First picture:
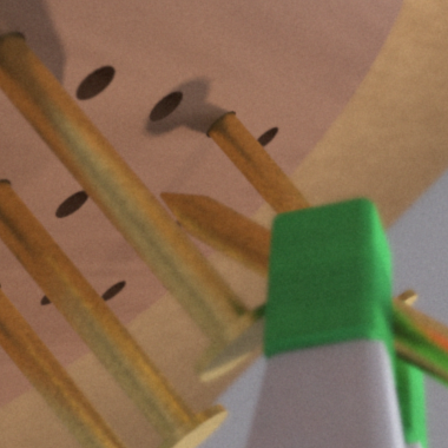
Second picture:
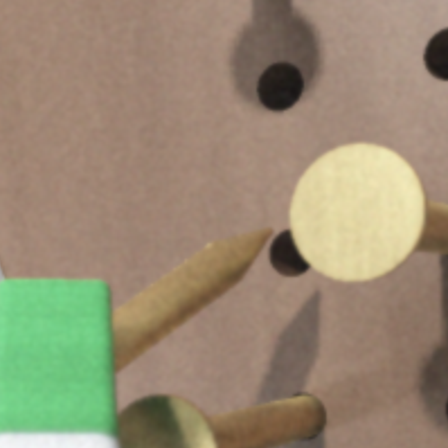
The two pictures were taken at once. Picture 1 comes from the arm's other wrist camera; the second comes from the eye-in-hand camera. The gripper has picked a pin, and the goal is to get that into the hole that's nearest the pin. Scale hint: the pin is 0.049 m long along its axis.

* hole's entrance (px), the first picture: (95, 83)
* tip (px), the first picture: (162, 194)
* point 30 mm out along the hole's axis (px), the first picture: (293, 317)
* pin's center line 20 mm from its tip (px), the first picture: (296, 271)
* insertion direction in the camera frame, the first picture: [-0.64, -0.75, 0.14]
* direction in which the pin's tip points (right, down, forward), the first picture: [-0.68, -0.40, 0.62]
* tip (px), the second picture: (270, 230)
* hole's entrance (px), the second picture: (291, 253)
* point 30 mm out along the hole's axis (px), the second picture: (155, 242)
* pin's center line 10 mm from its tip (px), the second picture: (195, 284)
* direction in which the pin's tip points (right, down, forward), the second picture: [0.70, -0.52, 0.49]
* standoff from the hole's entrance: 12 mm
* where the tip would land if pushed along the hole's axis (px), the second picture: (316, 235)
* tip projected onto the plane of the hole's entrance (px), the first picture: (85, 103)
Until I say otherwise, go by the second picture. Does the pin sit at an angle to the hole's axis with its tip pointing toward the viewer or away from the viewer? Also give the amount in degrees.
18° toward
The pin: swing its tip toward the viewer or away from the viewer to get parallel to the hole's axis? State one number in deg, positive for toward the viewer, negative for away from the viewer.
-18
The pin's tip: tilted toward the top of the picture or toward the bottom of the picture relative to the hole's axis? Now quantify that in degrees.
30° up
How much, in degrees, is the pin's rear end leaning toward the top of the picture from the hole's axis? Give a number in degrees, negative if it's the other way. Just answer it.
-30
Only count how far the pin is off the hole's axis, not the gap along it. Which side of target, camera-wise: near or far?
Near.
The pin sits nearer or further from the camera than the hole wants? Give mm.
Nearer, 2 mm.
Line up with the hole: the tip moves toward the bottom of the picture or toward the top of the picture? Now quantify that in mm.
2 mm down
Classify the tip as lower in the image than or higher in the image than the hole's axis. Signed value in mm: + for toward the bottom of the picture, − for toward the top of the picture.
-2
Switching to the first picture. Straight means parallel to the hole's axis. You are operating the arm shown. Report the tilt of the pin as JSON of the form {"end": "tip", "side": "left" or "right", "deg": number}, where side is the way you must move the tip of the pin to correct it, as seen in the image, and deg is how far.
{"end": "tip", "side": "right", "deg": 14}
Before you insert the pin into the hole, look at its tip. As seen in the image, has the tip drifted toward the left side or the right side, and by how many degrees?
The left side, 14 degrees
